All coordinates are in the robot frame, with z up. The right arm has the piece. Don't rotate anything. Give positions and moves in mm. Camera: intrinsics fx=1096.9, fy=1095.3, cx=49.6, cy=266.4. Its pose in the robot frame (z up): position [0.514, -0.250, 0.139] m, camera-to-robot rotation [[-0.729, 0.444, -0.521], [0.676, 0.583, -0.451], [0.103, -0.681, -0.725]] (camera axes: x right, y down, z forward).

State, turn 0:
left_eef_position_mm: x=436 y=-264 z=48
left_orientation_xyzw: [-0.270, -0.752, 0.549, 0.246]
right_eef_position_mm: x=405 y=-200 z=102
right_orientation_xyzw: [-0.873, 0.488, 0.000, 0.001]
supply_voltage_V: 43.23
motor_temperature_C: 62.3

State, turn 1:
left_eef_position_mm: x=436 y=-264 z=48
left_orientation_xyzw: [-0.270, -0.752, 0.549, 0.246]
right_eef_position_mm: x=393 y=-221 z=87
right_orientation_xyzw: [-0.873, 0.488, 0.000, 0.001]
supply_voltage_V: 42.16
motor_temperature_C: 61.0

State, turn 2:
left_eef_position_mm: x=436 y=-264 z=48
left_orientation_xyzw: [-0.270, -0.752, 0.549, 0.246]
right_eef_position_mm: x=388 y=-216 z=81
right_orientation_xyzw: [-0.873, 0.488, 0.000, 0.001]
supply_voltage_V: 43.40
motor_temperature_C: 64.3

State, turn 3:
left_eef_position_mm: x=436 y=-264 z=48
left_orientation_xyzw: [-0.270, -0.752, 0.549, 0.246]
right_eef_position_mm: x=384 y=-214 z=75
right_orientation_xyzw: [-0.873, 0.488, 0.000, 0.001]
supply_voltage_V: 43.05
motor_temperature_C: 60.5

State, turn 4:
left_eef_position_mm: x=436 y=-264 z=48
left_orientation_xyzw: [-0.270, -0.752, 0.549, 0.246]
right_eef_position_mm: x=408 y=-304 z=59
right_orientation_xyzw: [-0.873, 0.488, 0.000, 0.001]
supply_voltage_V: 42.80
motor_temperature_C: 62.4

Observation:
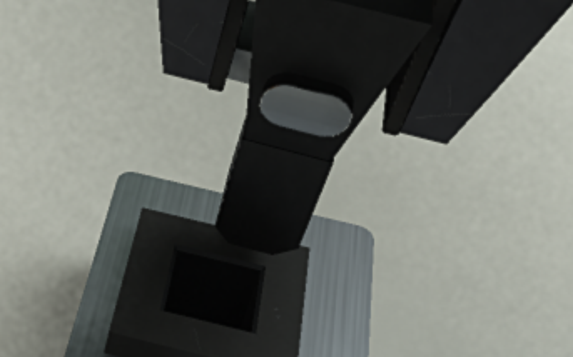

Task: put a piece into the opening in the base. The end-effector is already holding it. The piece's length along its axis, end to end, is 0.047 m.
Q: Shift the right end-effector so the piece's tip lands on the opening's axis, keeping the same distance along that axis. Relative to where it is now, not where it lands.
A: x=10 y=2 z=0

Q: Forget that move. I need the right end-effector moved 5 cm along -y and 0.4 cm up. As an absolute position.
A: x=408 y=-354 z=63
